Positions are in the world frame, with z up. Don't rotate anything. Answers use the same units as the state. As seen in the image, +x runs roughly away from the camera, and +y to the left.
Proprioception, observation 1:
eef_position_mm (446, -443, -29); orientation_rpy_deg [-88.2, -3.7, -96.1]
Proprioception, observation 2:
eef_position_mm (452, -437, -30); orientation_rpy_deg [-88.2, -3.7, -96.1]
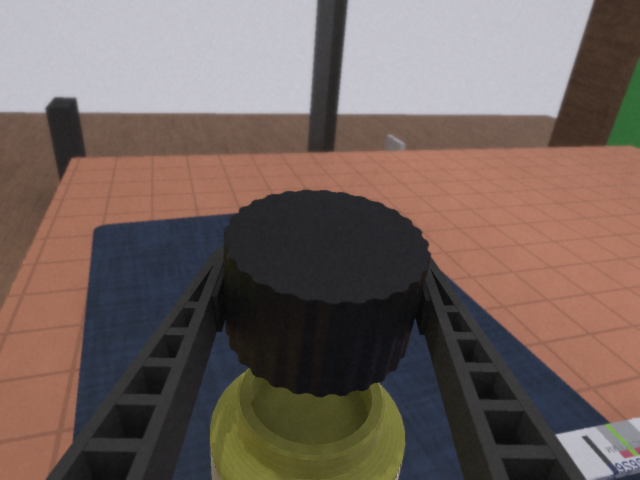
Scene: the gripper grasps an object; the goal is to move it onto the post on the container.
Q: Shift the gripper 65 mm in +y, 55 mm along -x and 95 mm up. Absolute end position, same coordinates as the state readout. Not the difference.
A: (397, -372, 65)
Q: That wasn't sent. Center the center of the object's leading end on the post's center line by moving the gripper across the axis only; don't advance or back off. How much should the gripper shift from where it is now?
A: (0, 0, 0)
